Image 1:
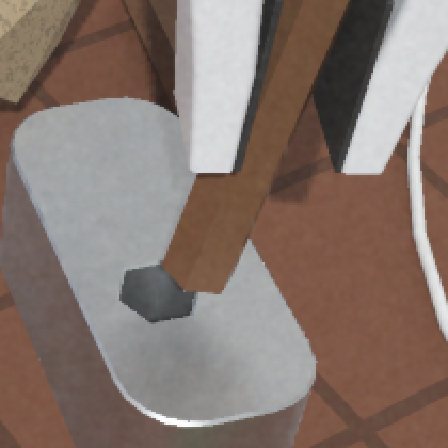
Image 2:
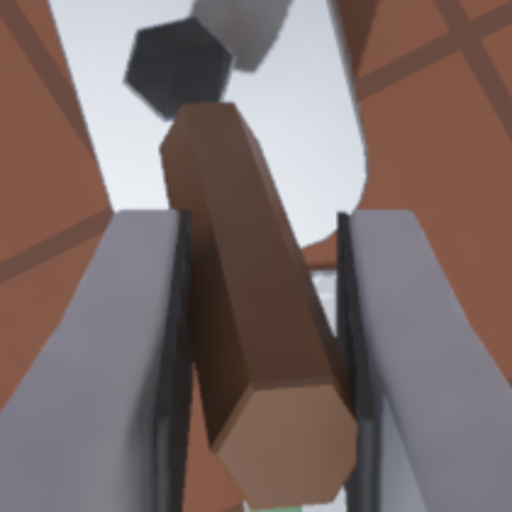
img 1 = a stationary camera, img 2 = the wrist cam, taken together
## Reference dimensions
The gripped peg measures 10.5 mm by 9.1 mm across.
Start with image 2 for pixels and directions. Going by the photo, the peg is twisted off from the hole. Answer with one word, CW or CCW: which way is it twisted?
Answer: CW

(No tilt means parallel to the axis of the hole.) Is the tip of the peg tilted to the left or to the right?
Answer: The tip is tilted to the left.

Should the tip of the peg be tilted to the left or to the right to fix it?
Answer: The tip should be tilted to the right.

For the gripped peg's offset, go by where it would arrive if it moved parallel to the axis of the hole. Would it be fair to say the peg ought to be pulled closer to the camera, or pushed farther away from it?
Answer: pulled

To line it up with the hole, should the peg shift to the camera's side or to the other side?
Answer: the camera's side

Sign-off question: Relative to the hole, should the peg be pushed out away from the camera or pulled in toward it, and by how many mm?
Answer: In toward the camera, 4.0 mm

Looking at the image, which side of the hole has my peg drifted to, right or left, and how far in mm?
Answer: Right, 4.1 mm

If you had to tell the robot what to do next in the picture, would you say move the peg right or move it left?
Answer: I'd say move it left.

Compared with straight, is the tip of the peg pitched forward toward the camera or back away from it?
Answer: The tip is pitched back away from the camera.
